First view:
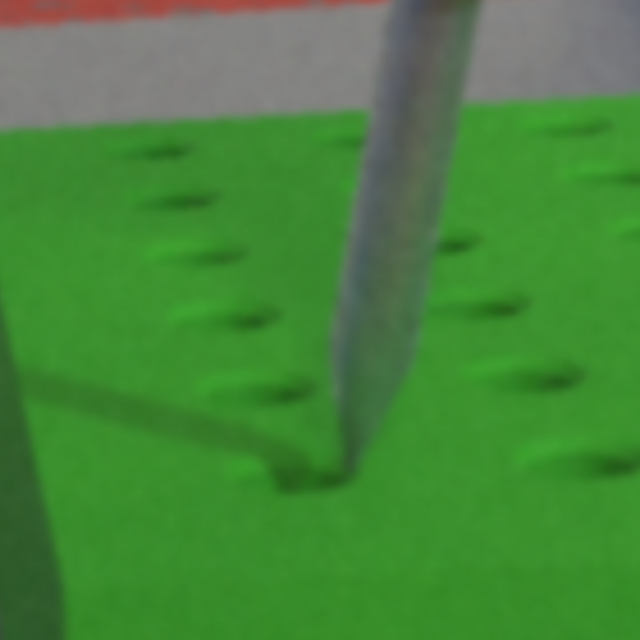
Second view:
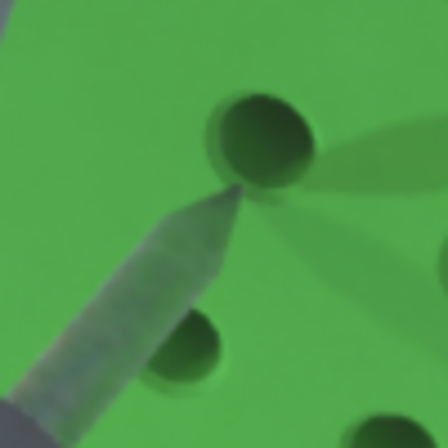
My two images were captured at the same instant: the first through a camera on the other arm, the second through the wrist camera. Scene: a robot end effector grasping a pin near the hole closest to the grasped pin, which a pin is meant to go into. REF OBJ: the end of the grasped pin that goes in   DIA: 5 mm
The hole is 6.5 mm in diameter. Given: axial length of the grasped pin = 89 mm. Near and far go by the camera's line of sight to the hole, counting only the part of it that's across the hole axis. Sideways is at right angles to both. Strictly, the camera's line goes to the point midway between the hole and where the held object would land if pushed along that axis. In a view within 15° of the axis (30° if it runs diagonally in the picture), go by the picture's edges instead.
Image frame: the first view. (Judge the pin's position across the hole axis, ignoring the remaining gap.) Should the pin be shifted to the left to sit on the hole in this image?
Yes

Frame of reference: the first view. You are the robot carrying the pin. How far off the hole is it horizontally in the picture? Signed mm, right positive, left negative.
+3.4 mm

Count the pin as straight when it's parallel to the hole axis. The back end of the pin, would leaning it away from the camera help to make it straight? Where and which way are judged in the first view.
Yes

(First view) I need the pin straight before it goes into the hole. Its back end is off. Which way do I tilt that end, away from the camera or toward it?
Away from the camera.

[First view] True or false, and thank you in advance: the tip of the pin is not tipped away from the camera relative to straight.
False

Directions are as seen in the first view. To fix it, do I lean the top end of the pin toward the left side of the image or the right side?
Left side

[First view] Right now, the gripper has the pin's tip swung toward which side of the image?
Left

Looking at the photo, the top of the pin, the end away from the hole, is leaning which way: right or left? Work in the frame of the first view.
right
